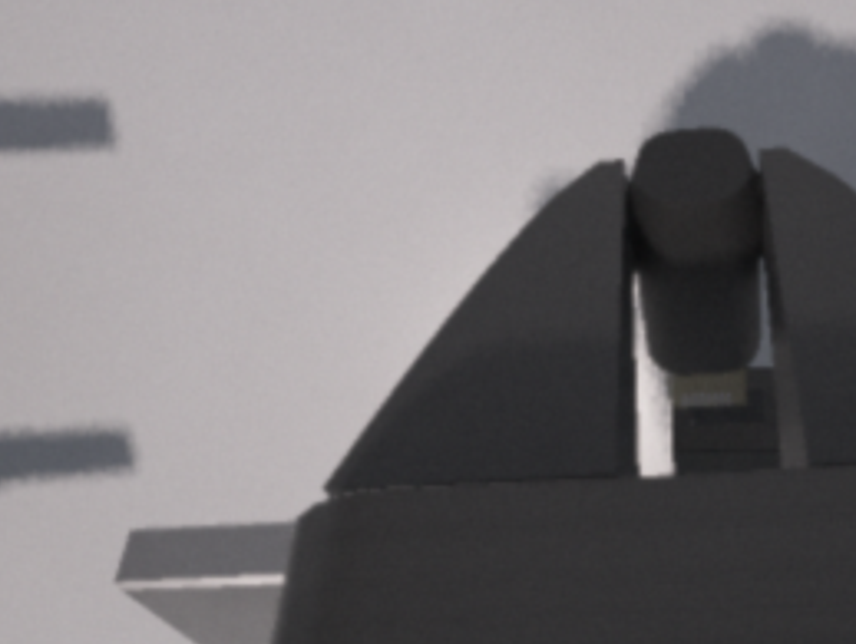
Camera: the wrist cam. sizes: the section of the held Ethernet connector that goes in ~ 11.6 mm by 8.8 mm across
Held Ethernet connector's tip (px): (705, 388)
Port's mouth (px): (728, 406)
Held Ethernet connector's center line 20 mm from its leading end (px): (701, 313)
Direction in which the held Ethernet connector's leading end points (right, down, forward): [0.10, 0.59, 0.80]
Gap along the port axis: 9.2 mm
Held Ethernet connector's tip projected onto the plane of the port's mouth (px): (706, 425)
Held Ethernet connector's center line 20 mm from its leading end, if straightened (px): (703, 296)
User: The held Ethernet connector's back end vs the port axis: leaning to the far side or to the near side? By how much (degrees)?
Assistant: Near side, 9°
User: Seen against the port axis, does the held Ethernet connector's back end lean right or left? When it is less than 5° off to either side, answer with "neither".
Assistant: neither
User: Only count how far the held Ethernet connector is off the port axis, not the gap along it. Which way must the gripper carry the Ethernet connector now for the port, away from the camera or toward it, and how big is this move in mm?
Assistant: Away from the camera, 3.9 mm.
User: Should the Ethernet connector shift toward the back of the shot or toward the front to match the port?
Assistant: Toward the back
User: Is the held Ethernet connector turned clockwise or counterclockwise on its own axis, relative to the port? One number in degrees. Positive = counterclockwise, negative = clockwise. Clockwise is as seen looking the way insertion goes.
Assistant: 3
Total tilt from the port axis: 9°
